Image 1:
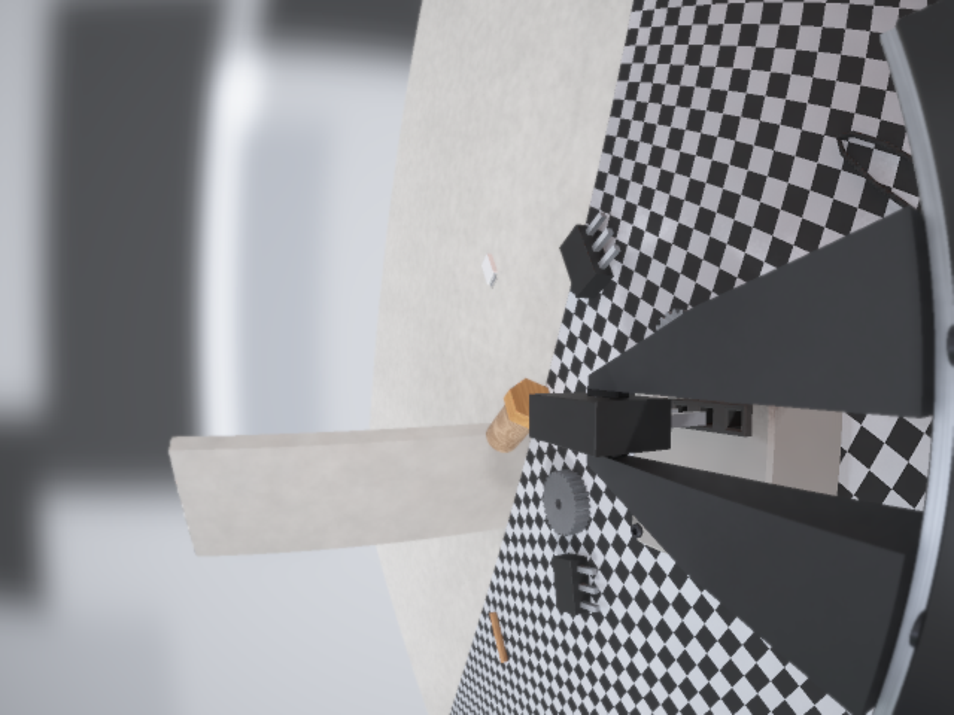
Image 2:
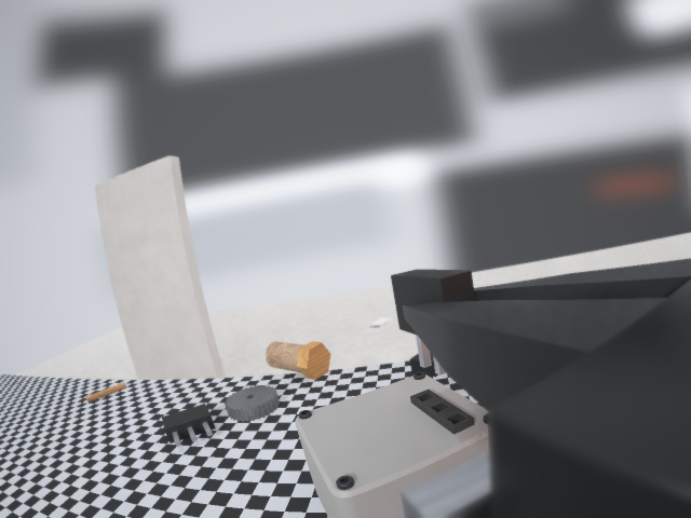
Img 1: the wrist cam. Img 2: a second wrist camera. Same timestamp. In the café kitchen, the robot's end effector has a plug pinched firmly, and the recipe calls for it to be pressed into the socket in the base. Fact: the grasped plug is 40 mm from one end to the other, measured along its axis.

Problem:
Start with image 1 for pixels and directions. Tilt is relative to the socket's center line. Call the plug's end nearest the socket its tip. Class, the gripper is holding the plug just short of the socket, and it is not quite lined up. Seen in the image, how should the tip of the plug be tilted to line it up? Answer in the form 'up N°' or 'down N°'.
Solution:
up 2°
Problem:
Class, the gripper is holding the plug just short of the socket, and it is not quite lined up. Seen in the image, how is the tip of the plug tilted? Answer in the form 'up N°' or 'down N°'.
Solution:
down 2°
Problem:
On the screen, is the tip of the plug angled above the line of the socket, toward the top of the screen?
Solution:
No
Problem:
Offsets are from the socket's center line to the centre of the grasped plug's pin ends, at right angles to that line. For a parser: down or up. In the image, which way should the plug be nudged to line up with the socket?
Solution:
down
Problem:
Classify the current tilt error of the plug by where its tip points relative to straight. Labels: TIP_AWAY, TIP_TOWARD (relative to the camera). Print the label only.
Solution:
TIP_TOWARD
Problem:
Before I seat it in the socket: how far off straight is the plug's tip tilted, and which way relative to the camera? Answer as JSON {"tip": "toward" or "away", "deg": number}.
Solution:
{"tip": "toward", "deg": 3}
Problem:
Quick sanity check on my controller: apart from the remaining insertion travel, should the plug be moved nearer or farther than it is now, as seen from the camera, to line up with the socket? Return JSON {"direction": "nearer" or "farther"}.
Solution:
{"direction": "farther"}
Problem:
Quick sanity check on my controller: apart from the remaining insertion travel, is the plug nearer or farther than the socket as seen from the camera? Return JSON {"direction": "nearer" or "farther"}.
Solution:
{"direction": "nearer"}
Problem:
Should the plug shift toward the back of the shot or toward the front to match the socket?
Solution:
Toward the back
